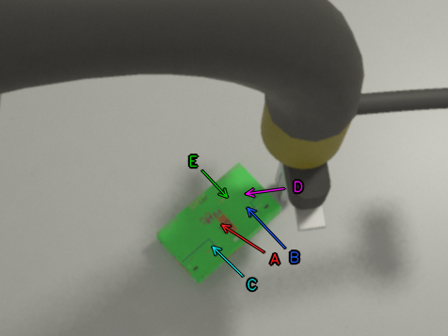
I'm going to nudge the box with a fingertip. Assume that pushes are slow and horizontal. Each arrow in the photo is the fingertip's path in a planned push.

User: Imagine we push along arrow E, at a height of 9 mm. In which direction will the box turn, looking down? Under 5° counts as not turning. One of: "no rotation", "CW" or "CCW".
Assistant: CW
